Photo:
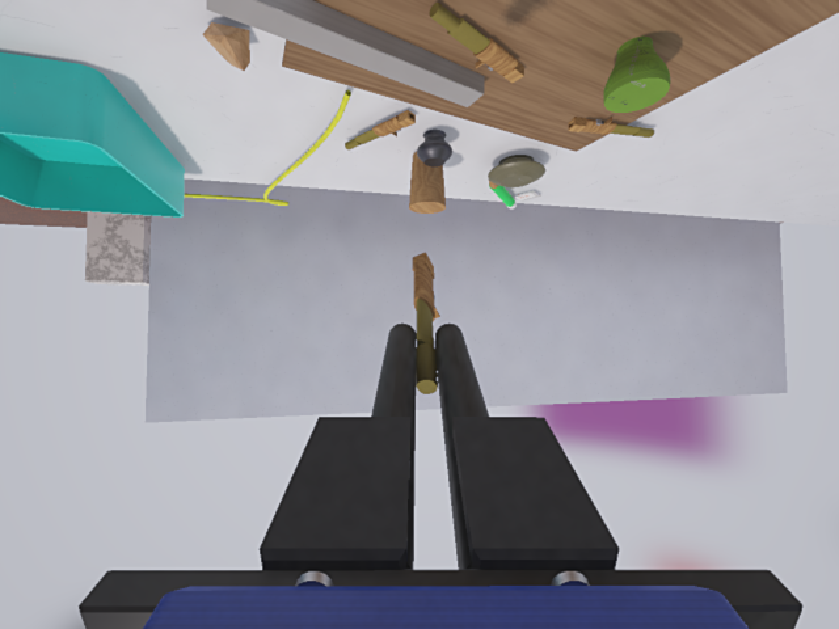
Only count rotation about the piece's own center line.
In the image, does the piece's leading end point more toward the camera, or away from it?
away
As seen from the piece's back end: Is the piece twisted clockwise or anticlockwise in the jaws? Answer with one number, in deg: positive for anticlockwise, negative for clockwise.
26
